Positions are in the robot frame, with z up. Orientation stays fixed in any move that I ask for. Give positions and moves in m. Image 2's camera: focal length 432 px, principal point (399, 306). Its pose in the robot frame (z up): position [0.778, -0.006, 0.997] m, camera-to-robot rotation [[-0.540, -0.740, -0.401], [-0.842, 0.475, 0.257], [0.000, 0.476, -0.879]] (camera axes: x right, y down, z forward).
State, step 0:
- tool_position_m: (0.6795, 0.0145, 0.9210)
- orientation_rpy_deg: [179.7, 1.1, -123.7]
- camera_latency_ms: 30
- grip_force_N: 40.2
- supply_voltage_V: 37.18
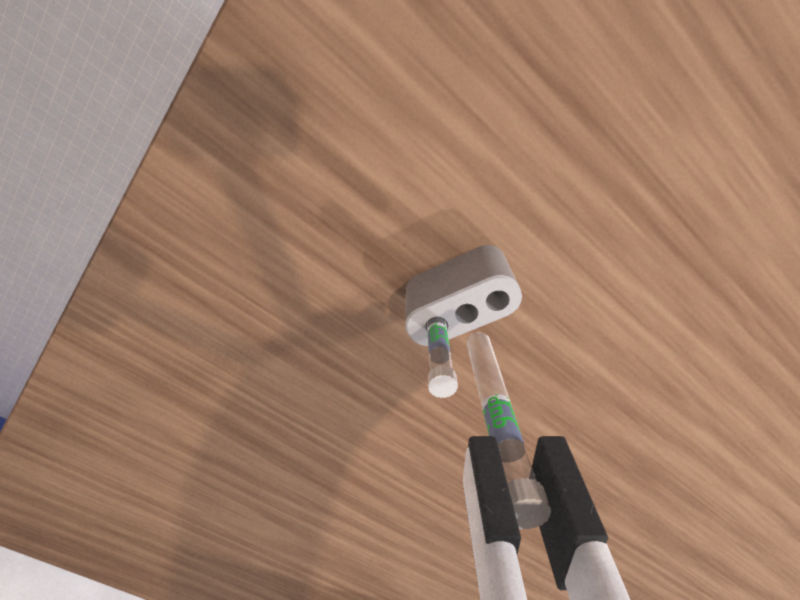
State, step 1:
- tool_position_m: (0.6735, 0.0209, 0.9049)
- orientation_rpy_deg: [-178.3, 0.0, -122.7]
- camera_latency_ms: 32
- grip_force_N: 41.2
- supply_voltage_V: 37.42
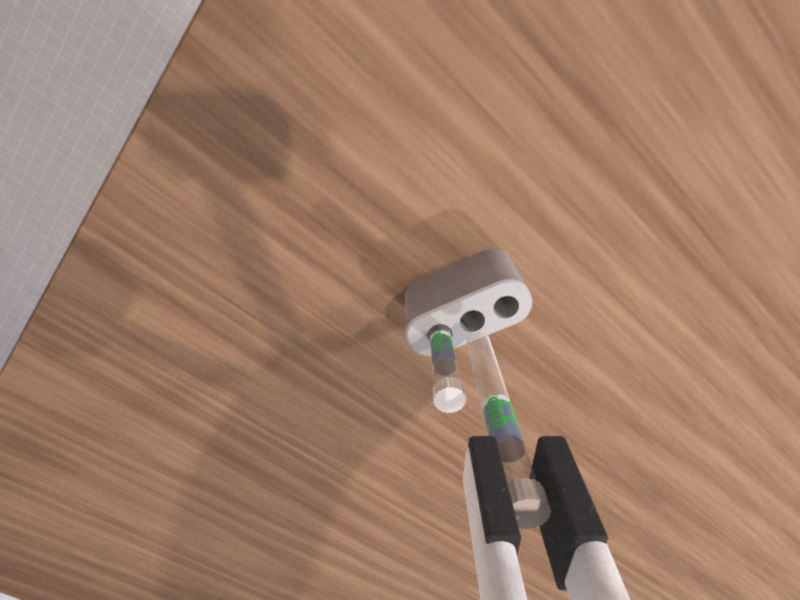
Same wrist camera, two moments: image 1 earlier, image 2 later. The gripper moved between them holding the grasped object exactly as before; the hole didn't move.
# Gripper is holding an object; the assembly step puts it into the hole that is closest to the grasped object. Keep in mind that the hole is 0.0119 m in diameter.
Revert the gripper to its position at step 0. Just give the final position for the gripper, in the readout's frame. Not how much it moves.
(0.6795, 0.0145, 0.9210)
